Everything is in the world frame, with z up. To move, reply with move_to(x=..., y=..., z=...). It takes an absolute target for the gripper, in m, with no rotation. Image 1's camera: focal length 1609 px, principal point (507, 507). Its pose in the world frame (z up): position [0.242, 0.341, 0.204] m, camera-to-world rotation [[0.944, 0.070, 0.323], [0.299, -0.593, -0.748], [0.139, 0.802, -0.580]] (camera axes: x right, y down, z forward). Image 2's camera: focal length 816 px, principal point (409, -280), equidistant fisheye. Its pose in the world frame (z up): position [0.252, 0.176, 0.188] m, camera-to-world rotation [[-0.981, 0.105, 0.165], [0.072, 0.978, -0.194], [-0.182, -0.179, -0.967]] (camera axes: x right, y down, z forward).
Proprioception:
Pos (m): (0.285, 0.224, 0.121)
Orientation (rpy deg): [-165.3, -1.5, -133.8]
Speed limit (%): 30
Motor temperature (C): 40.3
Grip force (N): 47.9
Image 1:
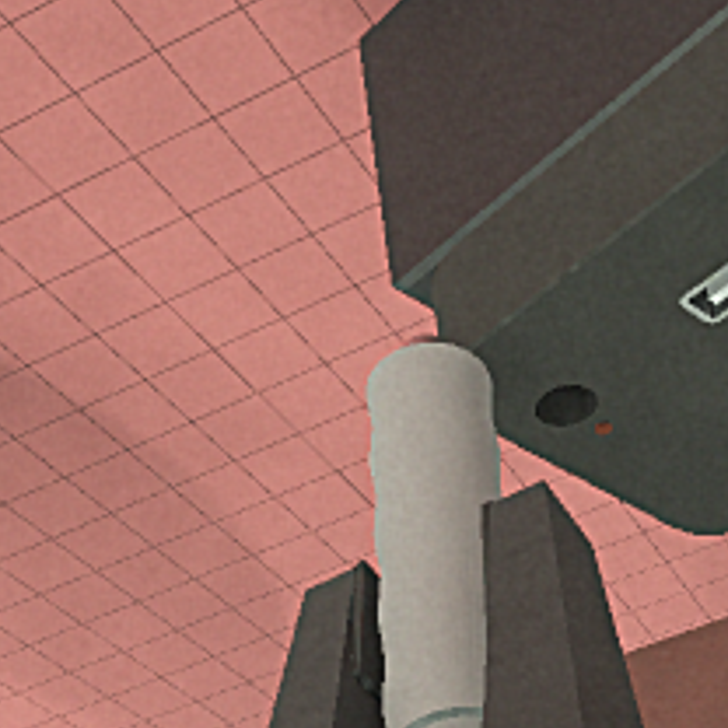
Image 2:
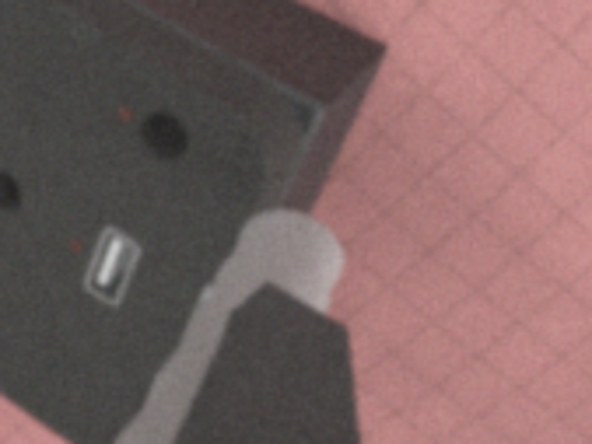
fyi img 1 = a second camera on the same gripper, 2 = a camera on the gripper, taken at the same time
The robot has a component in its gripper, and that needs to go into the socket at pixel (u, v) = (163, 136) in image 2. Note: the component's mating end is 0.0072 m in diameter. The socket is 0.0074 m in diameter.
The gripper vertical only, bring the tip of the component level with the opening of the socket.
move_to(x=0.285, y=0.224, z=0.117)
